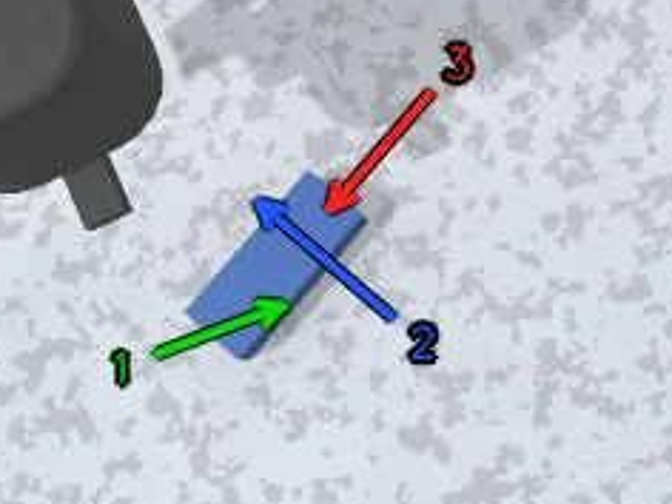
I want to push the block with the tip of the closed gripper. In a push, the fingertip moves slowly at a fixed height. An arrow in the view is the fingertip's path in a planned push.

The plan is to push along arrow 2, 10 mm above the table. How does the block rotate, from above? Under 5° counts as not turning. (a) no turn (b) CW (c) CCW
c
